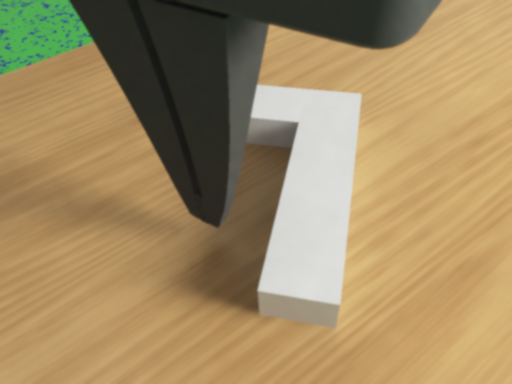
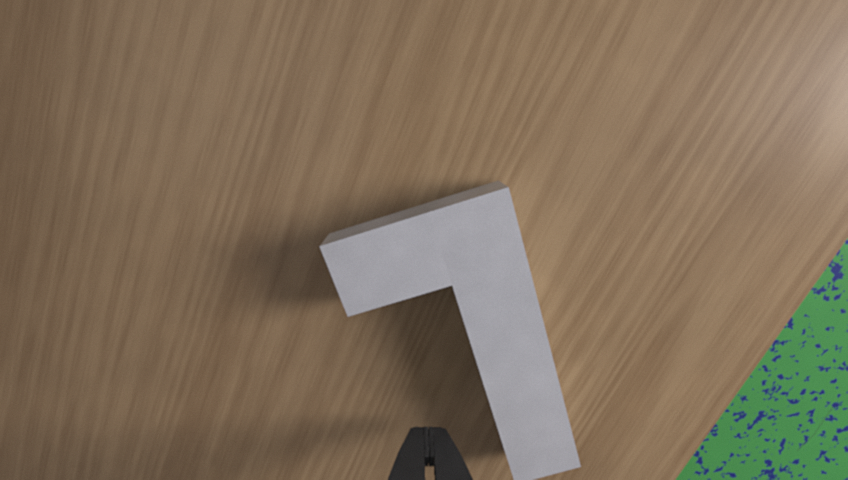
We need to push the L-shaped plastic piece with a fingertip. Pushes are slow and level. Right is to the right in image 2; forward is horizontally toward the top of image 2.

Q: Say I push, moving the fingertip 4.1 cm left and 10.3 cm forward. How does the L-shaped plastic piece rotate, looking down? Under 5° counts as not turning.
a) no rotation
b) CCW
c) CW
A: c

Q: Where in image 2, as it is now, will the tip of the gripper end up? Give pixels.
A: [302, 171]
